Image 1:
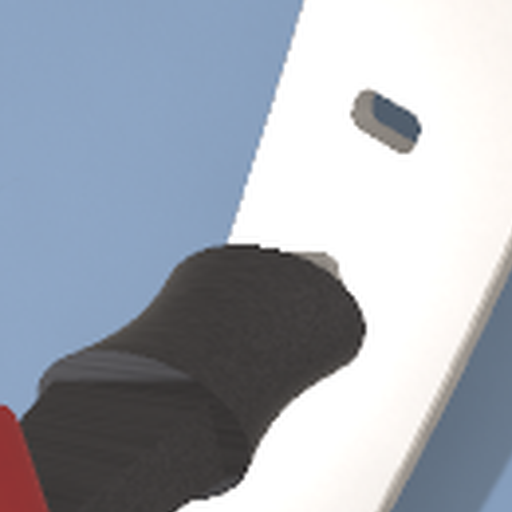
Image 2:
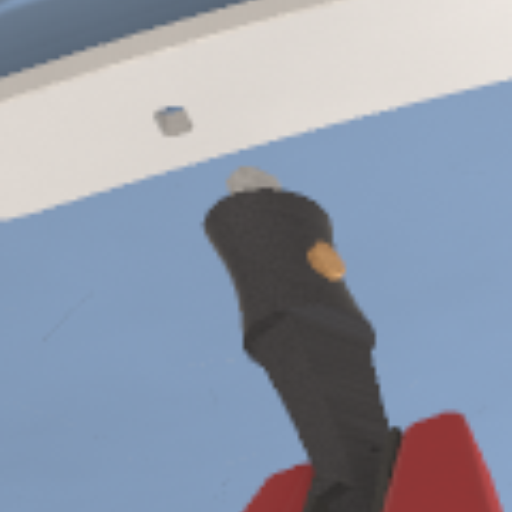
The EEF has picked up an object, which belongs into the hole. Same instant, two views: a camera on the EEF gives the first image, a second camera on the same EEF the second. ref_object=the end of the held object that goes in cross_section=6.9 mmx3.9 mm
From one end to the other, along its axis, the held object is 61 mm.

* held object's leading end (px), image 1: [305, 271]
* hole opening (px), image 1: [385, 121]
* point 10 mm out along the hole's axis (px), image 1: [326, 144]
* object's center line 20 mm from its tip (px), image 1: [169, 398]
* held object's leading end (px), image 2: [252, 180]
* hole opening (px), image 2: [173, 121]
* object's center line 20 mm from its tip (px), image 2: [301, 314]
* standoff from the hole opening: 14 mm
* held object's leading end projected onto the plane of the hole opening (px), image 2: [233, 86]
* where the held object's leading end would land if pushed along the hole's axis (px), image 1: [388, 228]
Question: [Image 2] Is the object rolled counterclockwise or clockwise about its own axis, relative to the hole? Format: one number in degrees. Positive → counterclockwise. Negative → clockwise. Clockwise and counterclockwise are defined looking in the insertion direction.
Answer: 29
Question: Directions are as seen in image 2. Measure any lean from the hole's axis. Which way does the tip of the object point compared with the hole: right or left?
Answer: Left
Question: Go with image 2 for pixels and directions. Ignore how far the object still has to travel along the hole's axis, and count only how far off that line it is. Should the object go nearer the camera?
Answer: No
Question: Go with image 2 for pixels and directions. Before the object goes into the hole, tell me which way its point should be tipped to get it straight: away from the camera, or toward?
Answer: Toward
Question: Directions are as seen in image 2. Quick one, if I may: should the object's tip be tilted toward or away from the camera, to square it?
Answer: Toward
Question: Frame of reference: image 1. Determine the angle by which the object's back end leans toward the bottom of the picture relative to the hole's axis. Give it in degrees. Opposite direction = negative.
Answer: 11
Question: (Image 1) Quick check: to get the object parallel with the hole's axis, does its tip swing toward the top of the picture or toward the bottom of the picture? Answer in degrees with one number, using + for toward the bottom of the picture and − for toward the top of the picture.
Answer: 11
